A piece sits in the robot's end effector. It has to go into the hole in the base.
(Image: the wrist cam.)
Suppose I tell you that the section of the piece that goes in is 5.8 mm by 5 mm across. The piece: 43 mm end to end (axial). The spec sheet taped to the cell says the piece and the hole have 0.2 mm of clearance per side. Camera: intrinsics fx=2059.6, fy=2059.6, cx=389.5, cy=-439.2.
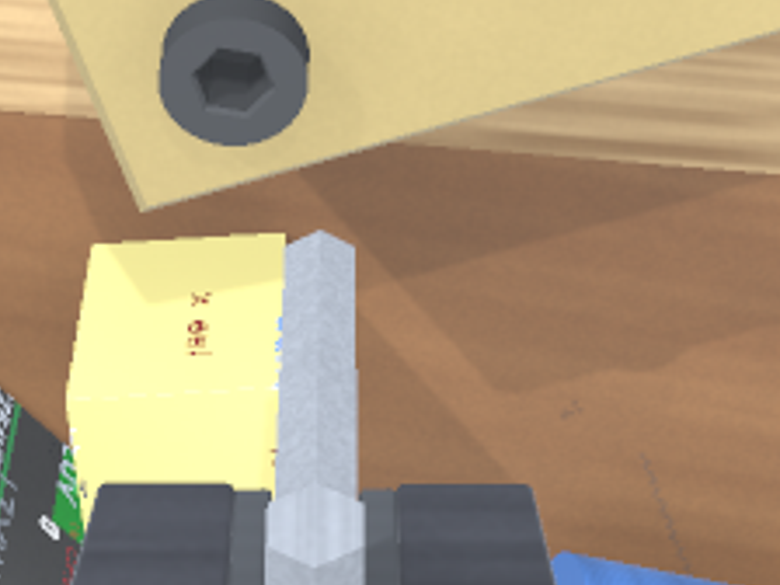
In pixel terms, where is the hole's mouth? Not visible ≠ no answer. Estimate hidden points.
(233, 83)

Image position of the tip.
(319, 260)

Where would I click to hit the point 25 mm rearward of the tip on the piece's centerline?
(315, 524)

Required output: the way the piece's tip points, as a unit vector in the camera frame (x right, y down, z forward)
[-0.02, -0.31, 0.95]

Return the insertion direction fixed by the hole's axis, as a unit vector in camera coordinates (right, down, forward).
[-0.02, -0.35, 0.94]

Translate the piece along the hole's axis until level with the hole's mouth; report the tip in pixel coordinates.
(321, 111)

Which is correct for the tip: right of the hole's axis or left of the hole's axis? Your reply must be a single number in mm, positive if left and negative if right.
-7.1

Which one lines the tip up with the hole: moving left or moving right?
left

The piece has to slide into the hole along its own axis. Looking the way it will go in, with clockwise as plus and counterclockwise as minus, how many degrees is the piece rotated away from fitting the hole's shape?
+19°

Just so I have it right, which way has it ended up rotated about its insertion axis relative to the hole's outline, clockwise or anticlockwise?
Clockwise

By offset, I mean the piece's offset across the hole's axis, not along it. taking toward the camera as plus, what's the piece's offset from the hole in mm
-2.4 mm
